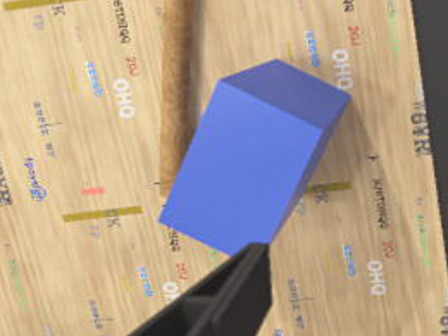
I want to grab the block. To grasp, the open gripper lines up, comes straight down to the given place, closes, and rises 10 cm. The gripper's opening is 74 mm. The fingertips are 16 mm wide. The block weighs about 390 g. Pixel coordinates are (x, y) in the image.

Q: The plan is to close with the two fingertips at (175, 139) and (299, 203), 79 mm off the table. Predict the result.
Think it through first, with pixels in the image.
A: Way in: clear.
The fingers overlap it by 4 mm from their tips.
Width at the pads: 58 mm
Once gripped, the pads press on it head-on.
Weight: about 390 g
Center of mass: (267, 149), 1 mm horizontally from the middle of where it's gripped
The pads can hold that.
Answer: It's held firmly, and lifts cleanly.
